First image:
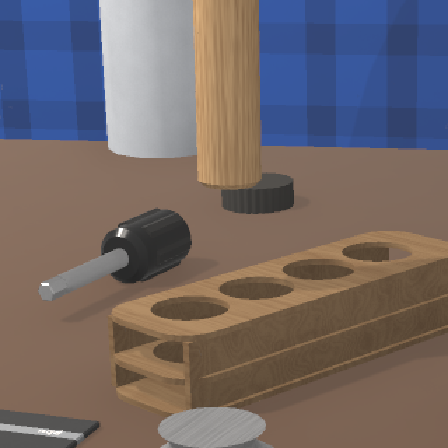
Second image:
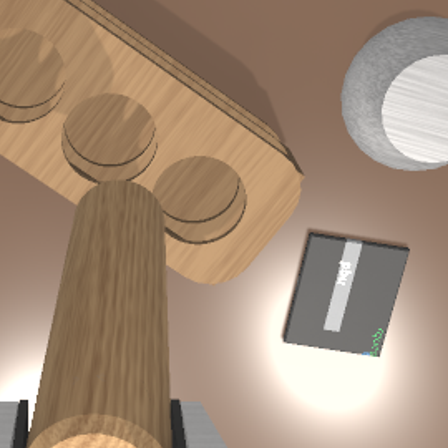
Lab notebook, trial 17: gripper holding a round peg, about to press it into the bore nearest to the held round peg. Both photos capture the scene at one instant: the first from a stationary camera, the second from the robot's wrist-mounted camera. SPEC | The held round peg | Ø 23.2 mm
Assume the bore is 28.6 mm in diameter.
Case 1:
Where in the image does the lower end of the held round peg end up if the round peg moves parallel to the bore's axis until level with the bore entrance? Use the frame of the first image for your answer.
(233, 289)
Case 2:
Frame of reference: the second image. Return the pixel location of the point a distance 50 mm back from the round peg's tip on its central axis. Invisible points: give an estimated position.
(111, 314)
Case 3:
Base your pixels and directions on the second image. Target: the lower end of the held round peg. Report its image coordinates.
(119, 219)
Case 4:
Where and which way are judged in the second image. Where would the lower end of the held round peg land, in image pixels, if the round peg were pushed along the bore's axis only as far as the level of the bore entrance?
(118, 166)
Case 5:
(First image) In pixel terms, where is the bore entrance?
(256, 287)
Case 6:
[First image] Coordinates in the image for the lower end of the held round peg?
(229, 184)
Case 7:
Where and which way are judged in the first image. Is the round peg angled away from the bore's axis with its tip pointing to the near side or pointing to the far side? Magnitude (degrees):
Near side, 2 degrees
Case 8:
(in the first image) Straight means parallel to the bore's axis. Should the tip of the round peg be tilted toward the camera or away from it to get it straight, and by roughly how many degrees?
Away from the camera, 2°
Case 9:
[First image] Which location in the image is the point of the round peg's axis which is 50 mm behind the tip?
(226, 44)
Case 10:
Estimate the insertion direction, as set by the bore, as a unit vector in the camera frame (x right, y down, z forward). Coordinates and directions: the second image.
[0.02, -0.29, 0.96]
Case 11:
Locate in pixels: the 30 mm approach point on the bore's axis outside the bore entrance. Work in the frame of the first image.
(254, 209)
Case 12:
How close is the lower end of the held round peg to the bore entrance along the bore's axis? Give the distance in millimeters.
39.9 mm
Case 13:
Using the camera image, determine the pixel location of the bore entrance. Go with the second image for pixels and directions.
(109, 139)
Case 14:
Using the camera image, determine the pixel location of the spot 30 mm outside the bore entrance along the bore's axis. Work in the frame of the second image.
(108, 175)
